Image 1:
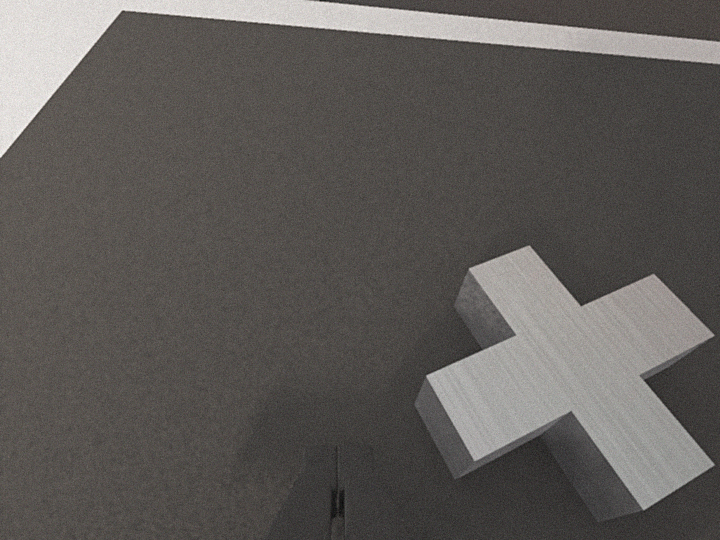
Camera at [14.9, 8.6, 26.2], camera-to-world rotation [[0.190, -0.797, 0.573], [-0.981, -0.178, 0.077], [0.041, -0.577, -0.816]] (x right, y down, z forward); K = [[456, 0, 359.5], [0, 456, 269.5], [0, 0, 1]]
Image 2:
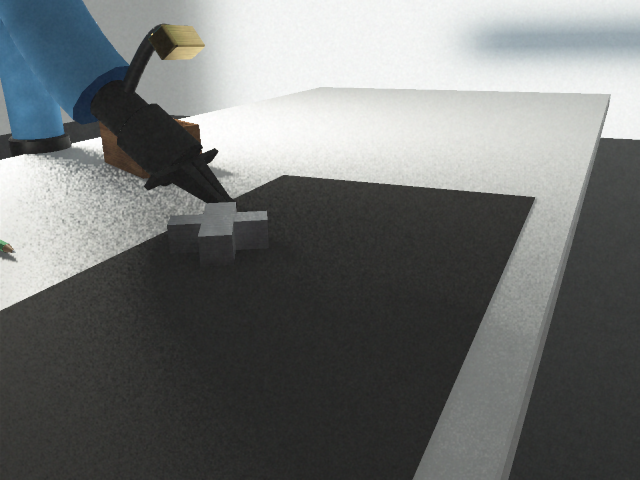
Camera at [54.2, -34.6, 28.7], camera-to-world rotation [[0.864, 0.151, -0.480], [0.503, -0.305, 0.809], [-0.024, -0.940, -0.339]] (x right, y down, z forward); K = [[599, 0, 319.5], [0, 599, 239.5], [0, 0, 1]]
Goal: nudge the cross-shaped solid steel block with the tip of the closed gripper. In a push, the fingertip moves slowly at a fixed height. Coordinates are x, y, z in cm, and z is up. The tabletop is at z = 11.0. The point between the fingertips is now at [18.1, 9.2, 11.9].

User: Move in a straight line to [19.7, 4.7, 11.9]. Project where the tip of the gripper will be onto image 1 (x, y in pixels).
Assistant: [492, 434]

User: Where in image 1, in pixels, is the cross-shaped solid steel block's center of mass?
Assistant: [560, 370]

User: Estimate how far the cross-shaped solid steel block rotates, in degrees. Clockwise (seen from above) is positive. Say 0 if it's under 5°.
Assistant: -11
